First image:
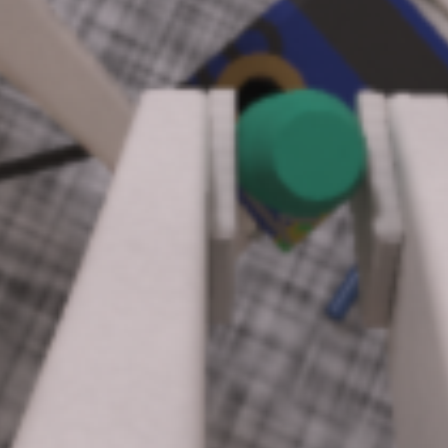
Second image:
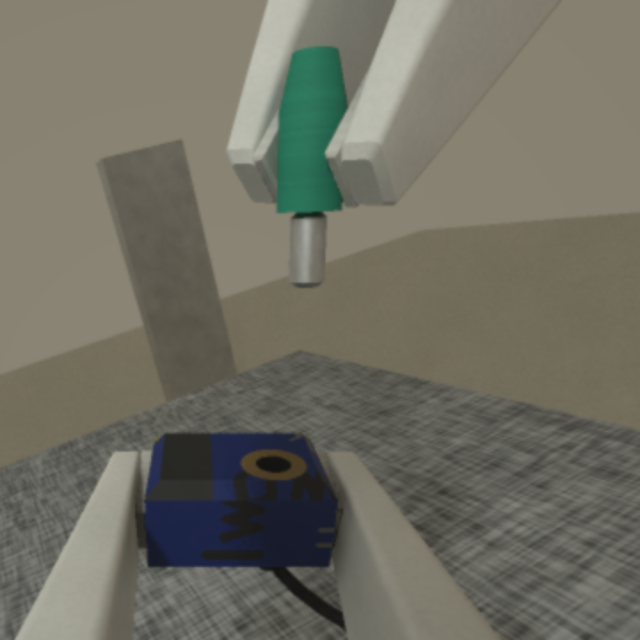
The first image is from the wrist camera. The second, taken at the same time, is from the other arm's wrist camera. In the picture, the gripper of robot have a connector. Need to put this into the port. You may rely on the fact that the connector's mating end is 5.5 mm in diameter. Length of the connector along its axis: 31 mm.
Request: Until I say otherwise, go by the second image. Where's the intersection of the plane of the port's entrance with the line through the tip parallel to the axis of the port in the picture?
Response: [292, 453]
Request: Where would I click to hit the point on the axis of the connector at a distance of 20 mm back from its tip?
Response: [311, 145]
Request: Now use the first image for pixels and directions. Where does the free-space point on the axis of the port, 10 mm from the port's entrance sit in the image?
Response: [264, 98]
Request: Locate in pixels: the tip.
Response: [271, 150]
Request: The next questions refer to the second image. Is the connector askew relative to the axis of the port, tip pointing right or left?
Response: Right
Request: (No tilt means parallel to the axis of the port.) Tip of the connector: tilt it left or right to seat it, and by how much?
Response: Left by 2°
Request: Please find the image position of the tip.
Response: [306, 286]
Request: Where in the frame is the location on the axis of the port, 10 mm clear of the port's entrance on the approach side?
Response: [277, 411]
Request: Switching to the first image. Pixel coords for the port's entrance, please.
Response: [260, 101]
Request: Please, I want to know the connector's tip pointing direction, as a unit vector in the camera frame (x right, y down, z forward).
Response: [-0.05, 0.09, 1.00]
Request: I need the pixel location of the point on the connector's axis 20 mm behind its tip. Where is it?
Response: [297, 152]
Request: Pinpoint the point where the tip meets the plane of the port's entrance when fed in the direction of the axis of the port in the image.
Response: [258, 149]
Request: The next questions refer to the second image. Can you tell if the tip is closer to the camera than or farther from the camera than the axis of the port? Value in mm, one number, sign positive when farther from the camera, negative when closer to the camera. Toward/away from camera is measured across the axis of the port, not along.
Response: 5
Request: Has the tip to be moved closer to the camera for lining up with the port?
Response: Yes
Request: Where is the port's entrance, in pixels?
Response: [273, 464]
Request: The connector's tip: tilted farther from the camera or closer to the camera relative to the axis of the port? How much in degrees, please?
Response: 2° closer
